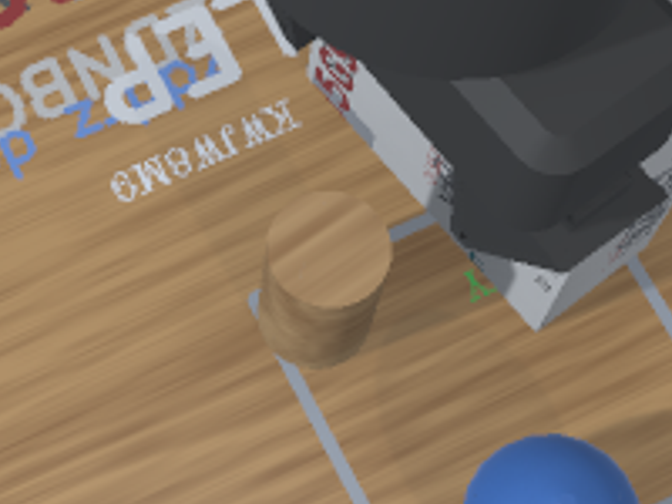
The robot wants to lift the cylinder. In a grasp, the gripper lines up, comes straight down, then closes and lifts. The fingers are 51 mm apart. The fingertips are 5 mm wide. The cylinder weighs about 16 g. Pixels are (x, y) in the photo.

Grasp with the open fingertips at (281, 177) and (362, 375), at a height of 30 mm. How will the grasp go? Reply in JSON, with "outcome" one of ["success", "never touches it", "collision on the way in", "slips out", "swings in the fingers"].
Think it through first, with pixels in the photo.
Way in: clear.
The fingers overlap it by 14 mm from their tips.
Width at the pads: 27 mm
Once gripped, the pads press on it head-on.
Weight: about 16 g
Center of mass: (321, 282), 1 mm horizontally from the middle of where it's gripped
The pads can hold that.
Answer: {"outcome": "success"}
